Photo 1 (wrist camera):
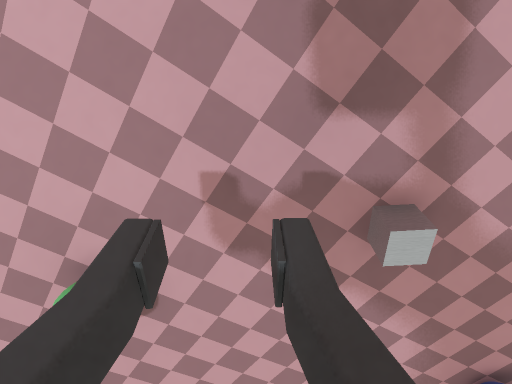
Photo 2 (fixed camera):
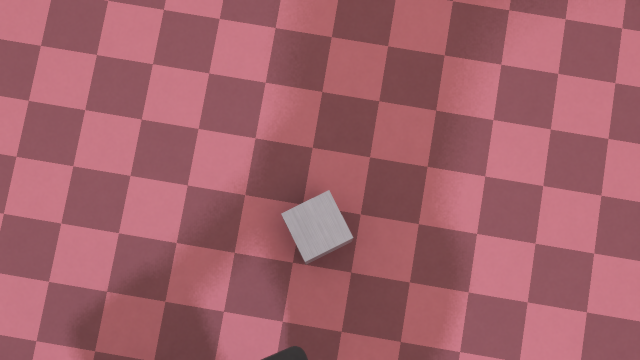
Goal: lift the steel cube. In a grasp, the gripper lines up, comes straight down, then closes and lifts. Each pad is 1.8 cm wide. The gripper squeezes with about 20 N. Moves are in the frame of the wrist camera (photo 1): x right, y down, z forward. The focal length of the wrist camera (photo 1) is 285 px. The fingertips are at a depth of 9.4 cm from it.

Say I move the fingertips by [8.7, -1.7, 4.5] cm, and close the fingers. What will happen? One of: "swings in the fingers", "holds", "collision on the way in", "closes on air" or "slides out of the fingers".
closes on air

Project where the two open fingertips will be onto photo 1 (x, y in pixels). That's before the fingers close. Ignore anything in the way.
[373, 189] and [443, 189]

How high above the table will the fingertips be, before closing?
0.8 cm
